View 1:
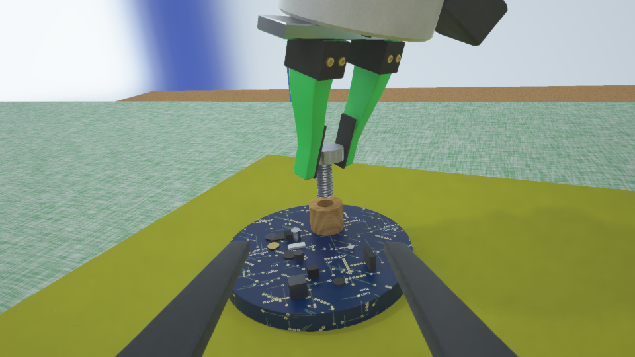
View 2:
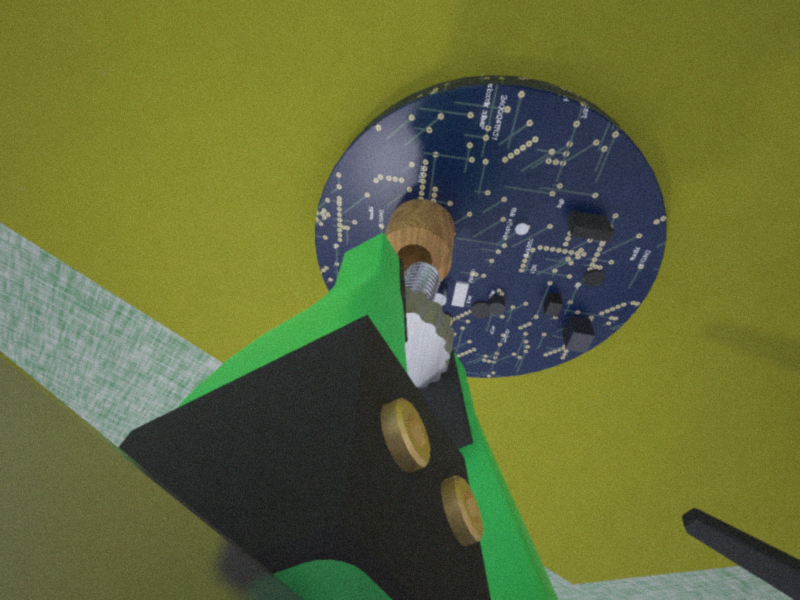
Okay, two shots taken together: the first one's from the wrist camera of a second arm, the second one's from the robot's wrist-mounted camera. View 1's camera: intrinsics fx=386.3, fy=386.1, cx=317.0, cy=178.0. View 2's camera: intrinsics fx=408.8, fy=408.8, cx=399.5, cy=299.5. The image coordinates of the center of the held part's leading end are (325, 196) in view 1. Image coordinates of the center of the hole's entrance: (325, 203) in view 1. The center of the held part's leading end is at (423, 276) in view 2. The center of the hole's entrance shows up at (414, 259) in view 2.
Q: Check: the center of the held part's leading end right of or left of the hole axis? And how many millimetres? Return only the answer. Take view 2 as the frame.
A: Right, 3.4 mm

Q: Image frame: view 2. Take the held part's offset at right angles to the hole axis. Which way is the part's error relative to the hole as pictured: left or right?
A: Right

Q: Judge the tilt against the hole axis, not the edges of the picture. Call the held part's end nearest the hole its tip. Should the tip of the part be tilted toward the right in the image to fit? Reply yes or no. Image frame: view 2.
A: no

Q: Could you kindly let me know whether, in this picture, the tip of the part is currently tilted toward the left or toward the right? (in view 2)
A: The tip is tilted toward the right.

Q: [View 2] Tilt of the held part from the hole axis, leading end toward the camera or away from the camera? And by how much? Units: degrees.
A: Away, 2.6 degrees

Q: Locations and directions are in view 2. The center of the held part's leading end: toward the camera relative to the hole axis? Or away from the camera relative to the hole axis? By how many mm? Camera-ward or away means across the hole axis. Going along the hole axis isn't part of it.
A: Away, 0.3 mm

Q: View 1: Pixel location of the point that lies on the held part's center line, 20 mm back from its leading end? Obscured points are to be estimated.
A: (323, 164)

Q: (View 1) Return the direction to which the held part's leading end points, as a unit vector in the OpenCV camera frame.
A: [0.05, 0.96, 0.29]

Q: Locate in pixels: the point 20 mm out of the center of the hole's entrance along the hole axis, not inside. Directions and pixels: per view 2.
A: (403, 305)

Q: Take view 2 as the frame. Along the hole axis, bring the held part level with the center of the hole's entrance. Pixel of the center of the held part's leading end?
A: (425, 263)

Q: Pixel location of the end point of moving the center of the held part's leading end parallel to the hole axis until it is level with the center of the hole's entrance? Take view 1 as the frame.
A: (325, 205)

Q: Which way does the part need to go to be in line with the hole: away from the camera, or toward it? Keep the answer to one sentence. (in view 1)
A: It needs to go away from the camera.

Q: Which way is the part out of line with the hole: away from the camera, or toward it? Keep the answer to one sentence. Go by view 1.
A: It is out of line toward the camera.

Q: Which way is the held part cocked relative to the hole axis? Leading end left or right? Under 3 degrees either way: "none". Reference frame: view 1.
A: none
